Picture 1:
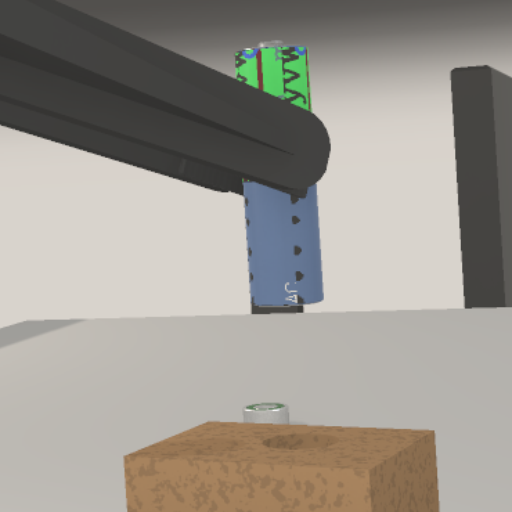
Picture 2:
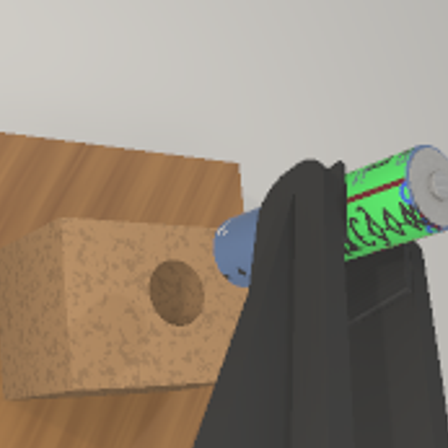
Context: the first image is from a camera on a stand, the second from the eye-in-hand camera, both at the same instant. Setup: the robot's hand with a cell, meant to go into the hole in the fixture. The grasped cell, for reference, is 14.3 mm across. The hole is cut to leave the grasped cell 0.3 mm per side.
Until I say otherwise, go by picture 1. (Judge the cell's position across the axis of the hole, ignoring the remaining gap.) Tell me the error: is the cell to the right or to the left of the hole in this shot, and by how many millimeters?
To the left, 0.9 millimeters
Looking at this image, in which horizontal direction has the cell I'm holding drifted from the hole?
To the left.
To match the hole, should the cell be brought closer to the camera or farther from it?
Closer
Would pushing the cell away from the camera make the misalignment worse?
Yes
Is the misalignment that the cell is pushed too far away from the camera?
Yes
